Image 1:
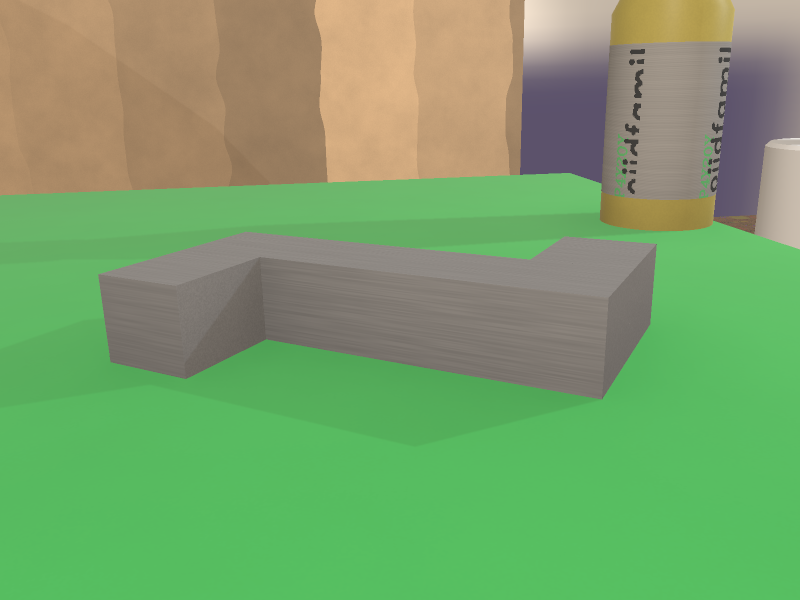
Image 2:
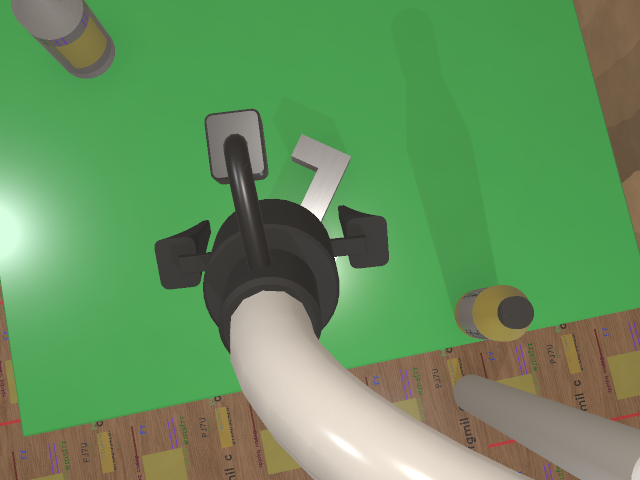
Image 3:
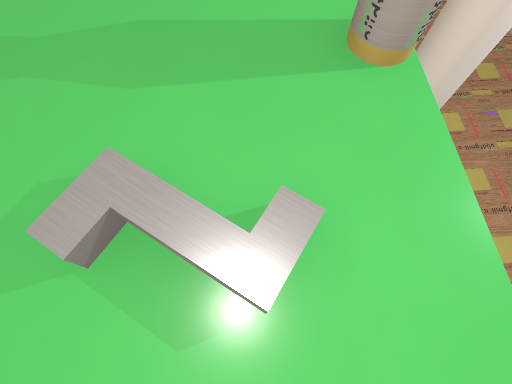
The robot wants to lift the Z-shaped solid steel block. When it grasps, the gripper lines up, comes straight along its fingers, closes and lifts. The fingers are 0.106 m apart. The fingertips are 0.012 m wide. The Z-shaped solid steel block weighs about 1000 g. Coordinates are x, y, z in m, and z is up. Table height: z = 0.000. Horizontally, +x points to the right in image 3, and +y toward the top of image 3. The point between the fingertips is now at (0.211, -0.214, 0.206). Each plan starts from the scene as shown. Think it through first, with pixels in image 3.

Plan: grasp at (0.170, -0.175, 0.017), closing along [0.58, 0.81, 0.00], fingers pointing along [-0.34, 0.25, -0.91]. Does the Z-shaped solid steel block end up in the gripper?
Open fingertips: (115, 311) and (243, 159)
Their height above the table: 0.017 m
Way in: clear.
The fingers overlap it by 0.012 m from their tips.
Width at the pads: 0.028 m
Once gripped, the pads press on it head-on.
Weight: about 1000 g
Center of mass: (183, 227)
The pads can hold that.
Answer: Yes

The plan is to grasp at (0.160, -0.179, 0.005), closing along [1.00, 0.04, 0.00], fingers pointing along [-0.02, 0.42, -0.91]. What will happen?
Open fingertips: (77, 243) and (262, 236)
Their height above the table: 0.005 m
Way in: a finger hits the Z-shaped solid steel block at (272, 253).
Answer: A finger hits the Z-shaped solid steel block on the way in.

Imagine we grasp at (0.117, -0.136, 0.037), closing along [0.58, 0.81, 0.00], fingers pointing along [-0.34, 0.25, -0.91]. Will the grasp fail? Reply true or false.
Open fingertips: (1, 221) and (155, 85)
Their height above the table: 0.037 m
Way in: clear.
Between the pads: nothing. They close 0.010 m short of it.
Answer: true

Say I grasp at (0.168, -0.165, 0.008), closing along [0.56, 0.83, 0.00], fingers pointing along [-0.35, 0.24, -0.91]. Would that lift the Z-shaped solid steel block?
Open fingertips: (123, 293) and (238, 151)
Their height above the table: 0.008 m
Way in: clear.
The fingers overlap it by 0.021 m from their tips.
Width at the pads: 0.027 m
Once gripped, the pads press on it head-on.
Weight: about 1000 g
Center of mass: (183, 227)
The pads can hold that.
Answer: Yes
